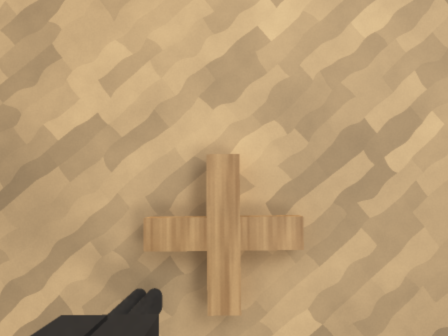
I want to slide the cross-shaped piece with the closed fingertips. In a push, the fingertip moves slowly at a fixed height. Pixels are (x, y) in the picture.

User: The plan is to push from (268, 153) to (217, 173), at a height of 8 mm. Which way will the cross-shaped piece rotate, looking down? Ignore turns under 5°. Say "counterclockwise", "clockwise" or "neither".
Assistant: counterclockwise
